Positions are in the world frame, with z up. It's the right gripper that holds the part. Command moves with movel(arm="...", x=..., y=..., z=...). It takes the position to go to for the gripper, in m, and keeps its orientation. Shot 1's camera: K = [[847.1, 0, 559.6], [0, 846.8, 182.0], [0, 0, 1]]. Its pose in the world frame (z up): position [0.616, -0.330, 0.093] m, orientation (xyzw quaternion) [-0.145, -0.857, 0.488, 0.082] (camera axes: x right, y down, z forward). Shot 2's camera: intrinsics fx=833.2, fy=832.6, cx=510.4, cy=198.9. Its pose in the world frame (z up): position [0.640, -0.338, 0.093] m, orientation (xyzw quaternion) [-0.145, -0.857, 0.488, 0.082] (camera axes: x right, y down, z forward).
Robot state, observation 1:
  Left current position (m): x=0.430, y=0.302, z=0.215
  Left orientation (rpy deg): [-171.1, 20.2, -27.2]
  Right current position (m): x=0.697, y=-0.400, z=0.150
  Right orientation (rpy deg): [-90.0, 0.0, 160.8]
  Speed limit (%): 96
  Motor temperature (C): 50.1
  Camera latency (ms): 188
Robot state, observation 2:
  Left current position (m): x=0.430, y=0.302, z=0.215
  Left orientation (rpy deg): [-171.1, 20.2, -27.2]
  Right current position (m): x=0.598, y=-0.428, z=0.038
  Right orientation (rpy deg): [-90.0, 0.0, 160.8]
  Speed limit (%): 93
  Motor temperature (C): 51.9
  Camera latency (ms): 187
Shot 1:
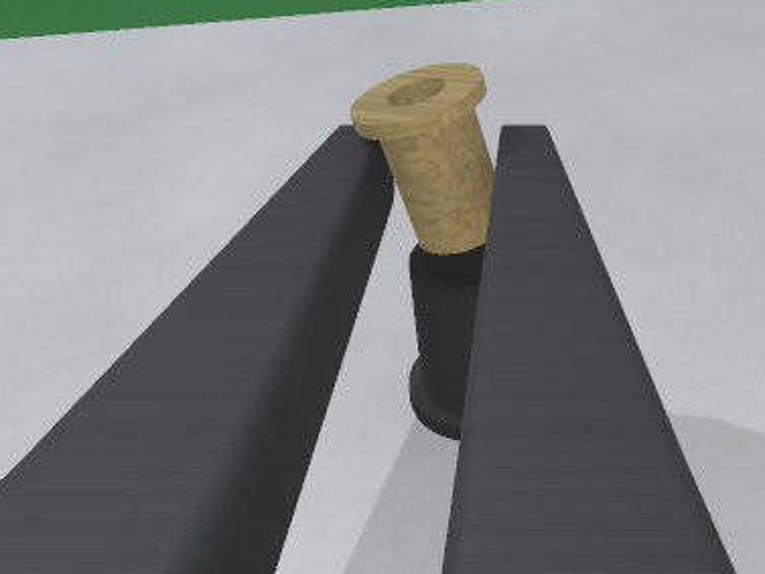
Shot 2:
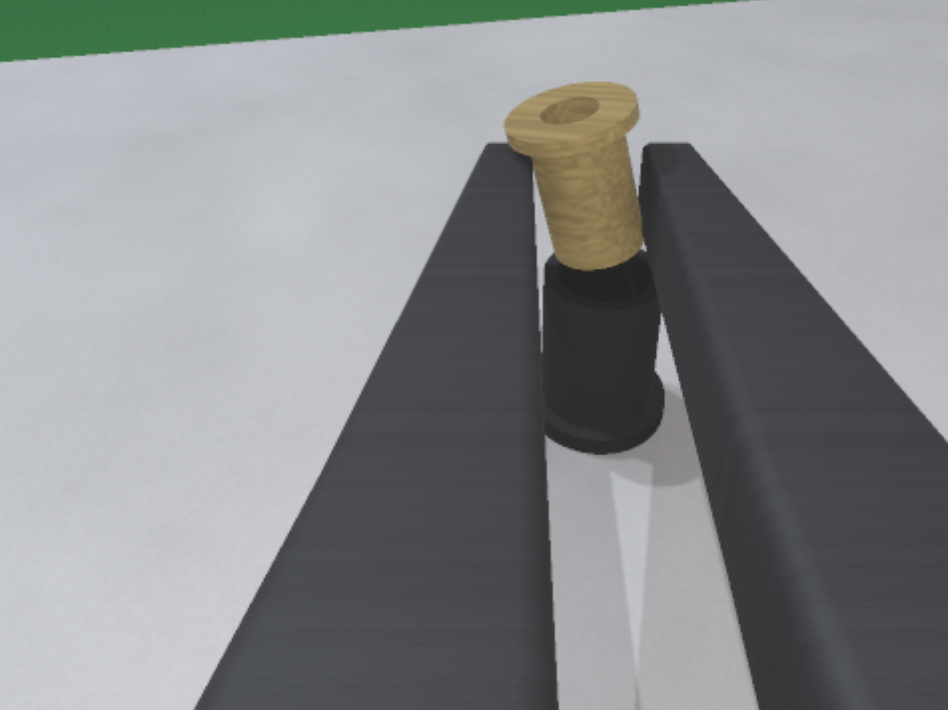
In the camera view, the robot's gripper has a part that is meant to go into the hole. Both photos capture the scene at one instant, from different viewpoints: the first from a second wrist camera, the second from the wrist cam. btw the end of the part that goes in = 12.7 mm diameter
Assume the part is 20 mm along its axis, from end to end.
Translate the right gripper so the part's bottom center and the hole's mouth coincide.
movel(arm="right", x=0.597, y=-0.427, z=0.034)

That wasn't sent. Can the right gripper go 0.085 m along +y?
movel(arm="right", x=0.598, y=-0.343, z=0.038)

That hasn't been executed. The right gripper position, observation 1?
x=0.697, y=-0.400, z=0.150
